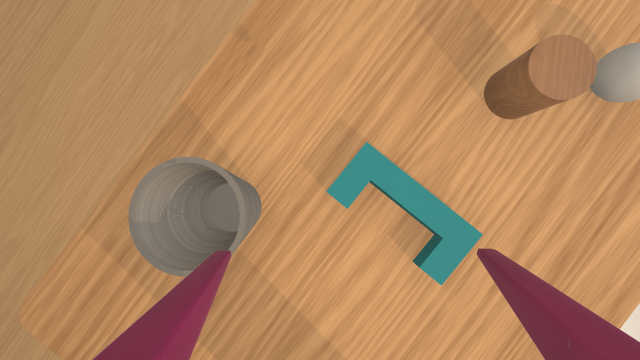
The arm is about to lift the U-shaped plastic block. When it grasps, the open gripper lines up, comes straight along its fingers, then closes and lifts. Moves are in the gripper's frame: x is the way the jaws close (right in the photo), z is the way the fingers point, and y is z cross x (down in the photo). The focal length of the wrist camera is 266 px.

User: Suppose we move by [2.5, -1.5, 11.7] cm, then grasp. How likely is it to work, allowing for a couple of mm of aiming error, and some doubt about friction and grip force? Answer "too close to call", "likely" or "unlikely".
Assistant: unlikely

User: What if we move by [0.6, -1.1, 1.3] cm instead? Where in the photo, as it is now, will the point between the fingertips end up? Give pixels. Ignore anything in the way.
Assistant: [363, 215]

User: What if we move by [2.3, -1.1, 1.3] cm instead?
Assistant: [399, 216]

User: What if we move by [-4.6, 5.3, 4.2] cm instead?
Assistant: [277, 276]

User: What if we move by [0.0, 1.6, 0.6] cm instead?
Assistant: [350, 271]

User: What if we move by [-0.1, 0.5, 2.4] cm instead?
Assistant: [347, 230]

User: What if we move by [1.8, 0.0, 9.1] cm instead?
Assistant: [365, 174]

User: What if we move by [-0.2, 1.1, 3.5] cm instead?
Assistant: [343, 228]

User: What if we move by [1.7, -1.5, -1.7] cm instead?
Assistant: [405, 249]
